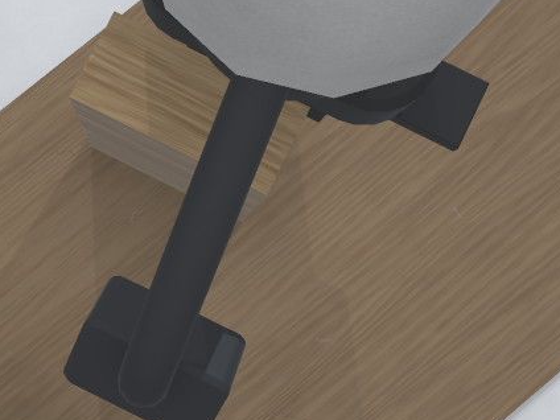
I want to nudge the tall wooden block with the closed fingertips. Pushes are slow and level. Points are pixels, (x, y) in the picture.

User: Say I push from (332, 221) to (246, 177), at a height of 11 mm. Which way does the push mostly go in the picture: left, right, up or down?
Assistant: left

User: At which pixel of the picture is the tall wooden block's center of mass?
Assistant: (185, 129)

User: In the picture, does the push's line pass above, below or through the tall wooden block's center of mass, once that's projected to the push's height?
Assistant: Through it

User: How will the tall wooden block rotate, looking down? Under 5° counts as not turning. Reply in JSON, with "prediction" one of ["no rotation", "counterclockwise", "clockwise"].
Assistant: {"prediction": "no rotation"}
